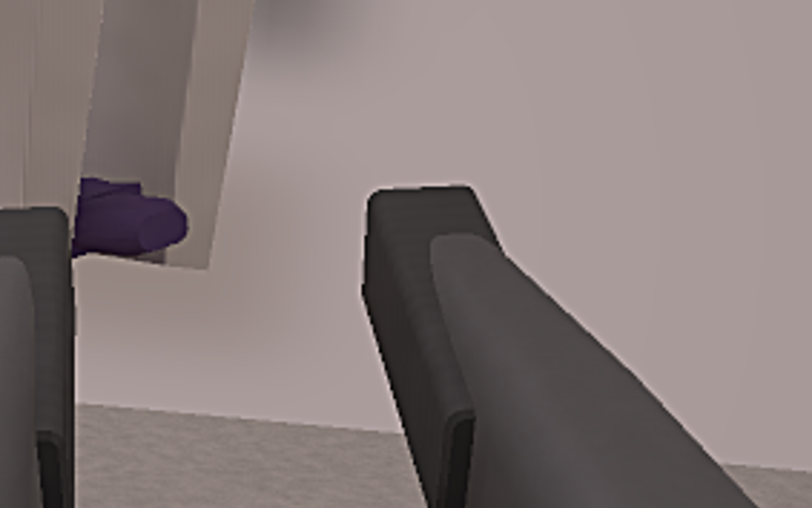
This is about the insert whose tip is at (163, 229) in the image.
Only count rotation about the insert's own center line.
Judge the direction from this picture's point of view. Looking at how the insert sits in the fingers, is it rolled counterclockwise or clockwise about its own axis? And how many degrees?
counterclockwise, 20.1°
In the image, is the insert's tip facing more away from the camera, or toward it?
toward
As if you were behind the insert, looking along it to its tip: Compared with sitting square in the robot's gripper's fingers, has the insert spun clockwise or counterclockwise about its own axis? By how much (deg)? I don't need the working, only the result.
clockwise, 20.1°
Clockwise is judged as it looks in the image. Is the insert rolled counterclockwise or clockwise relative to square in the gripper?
counterclockwise
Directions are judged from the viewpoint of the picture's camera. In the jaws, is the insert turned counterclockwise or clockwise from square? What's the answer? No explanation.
counterclockwise
